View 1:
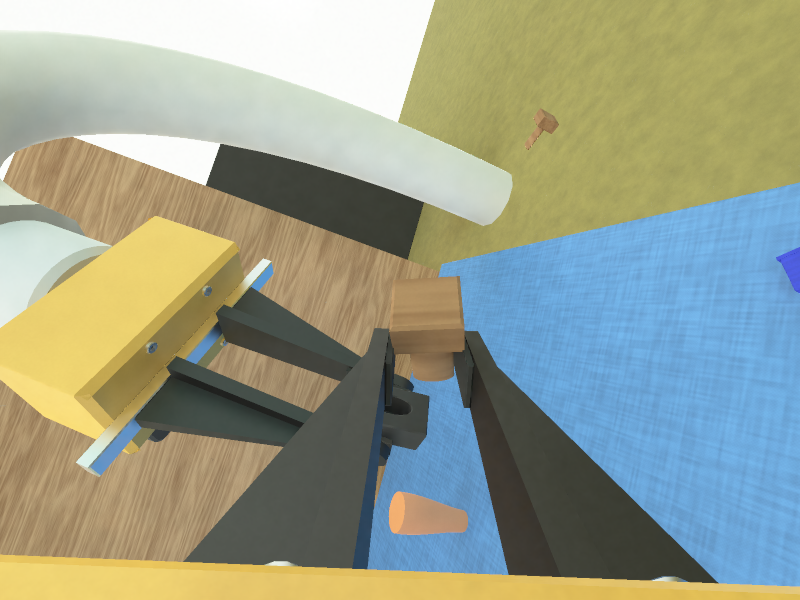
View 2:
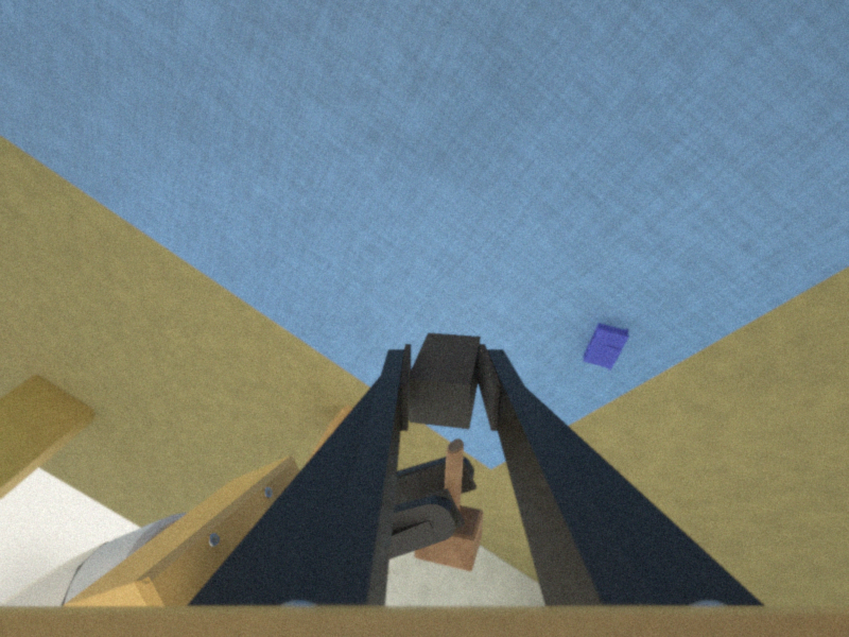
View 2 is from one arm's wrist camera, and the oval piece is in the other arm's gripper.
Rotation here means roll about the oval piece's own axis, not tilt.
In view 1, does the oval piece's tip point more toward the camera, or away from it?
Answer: away
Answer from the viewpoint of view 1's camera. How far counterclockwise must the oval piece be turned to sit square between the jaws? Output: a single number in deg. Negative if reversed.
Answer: 0
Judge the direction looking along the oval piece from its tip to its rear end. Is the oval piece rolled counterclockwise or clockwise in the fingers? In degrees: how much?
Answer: 0°
